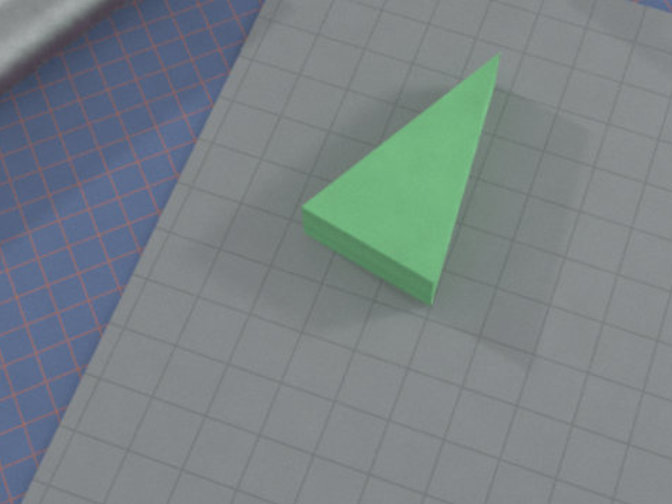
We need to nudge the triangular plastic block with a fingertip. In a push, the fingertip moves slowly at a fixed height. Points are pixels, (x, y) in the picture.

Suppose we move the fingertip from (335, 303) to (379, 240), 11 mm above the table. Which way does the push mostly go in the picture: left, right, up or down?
up

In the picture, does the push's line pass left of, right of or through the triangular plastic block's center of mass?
Through it

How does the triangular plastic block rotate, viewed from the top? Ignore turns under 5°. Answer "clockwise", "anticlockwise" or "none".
none
